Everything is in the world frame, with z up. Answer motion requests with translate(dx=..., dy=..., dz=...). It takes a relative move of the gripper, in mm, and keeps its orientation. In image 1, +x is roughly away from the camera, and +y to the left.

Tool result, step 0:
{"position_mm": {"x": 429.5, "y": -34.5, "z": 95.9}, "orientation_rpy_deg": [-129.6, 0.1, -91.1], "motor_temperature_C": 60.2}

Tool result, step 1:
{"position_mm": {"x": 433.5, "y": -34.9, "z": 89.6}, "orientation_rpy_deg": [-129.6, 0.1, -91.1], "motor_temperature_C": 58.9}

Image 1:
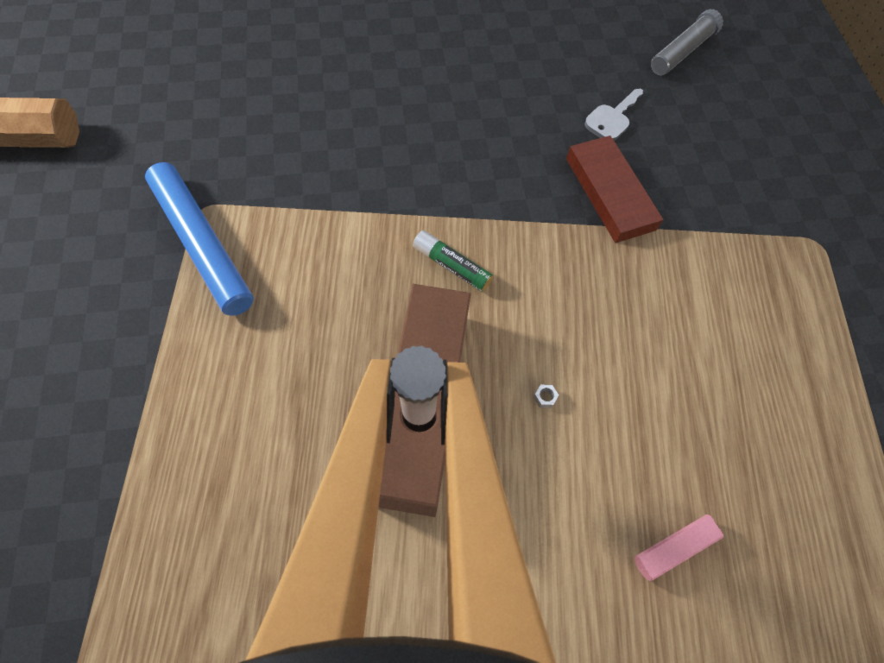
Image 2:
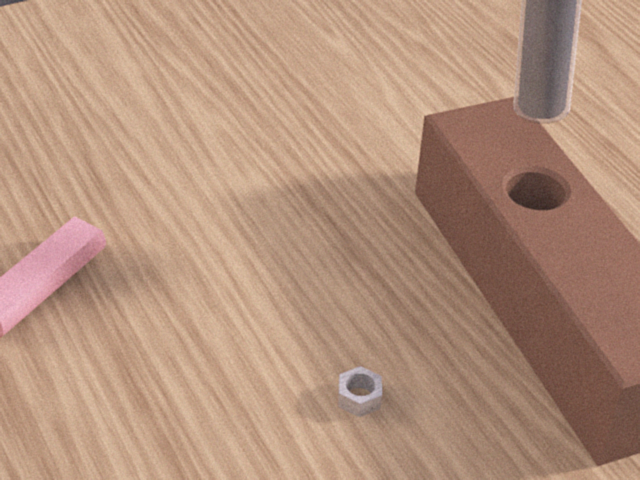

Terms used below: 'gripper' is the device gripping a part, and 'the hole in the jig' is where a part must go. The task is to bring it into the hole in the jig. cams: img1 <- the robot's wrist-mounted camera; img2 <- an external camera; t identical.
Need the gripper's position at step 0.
{"x": 429.5, "y": -34.5, "z": 95.9}
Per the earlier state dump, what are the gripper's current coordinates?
{"x": 433.5, "y": -34.9, "z": 89.6}
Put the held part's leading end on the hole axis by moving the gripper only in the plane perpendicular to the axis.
translate(dx=4.0, dy=-0.4, dz=0.0)
